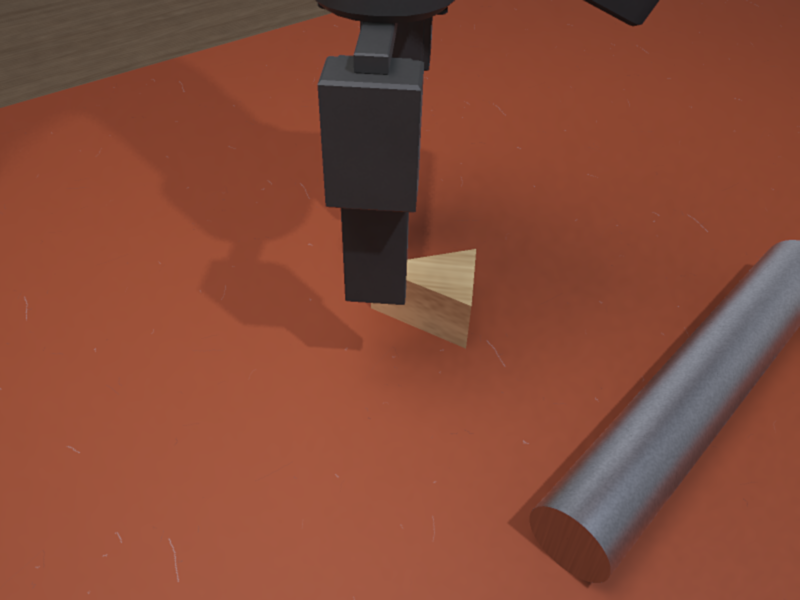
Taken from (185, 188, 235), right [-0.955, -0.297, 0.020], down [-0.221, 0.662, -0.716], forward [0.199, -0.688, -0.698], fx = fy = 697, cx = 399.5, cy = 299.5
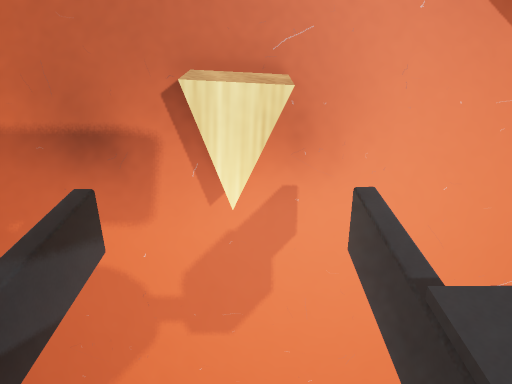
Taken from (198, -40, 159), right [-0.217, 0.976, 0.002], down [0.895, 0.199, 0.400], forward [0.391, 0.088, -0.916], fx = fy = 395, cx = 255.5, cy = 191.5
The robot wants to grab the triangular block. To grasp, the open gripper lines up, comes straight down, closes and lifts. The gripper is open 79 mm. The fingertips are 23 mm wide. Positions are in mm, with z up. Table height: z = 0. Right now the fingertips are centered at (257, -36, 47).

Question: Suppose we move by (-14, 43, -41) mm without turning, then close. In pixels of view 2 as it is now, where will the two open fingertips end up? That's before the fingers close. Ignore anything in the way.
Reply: (245, 163) and (439, 162)

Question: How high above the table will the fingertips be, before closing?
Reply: 7 mm

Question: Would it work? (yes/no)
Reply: no
